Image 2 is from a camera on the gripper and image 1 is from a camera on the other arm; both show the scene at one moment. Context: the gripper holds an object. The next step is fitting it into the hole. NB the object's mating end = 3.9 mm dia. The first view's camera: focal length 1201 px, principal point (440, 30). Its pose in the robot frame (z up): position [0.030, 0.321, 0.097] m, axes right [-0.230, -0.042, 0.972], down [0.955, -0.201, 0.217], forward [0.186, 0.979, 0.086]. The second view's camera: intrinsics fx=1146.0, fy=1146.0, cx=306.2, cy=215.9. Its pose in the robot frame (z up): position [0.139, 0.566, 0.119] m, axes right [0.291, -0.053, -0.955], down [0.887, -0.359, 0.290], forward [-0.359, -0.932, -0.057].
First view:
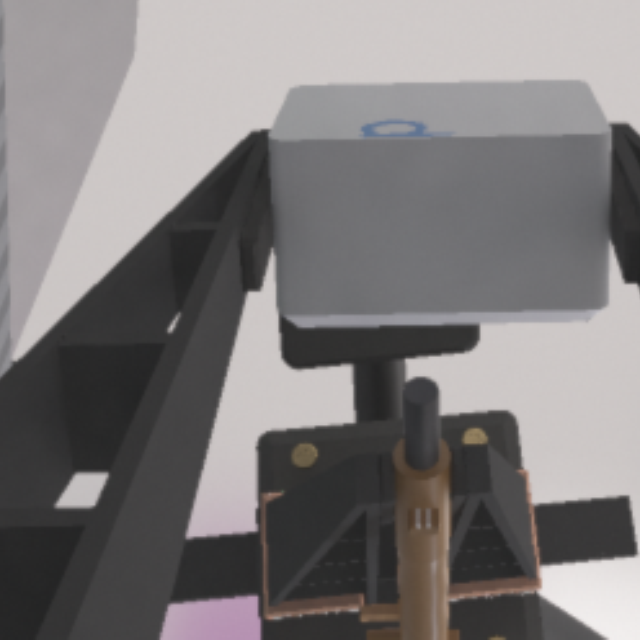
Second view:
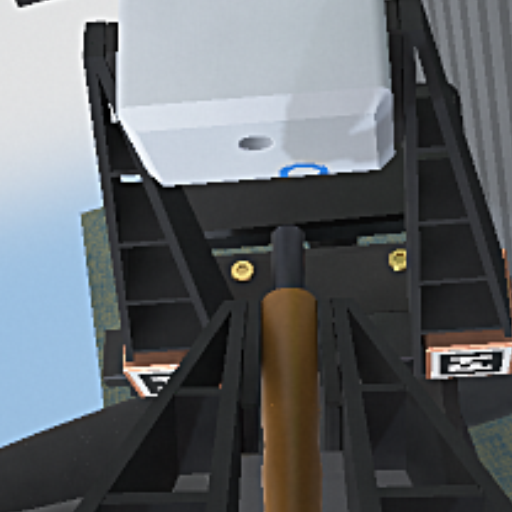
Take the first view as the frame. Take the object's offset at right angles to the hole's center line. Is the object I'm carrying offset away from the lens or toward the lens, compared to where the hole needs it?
It's offset toward the lens.

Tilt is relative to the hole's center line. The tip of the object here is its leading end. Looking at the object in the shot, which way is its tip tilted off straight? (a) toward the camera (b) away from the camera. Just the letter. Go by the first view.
a
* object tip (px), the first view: (420, 390)
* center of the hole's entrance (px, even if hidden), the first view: (447, 280)
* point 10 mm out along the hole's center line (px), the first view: (449, 367)
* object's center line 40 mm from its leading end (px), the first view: (423, 613)
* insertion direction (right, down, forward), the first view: [-0.02, -0.98, -0.20]
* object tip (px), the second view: (287, 235)
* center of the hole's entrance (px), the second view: (256, 144)
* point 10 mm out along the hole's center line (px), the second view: (258, 221)
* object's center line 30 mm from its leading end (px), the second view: (292, 455)
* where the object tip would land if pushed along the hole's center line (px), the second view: (284, 154)
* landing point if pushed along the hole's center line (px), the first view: (418, 295)
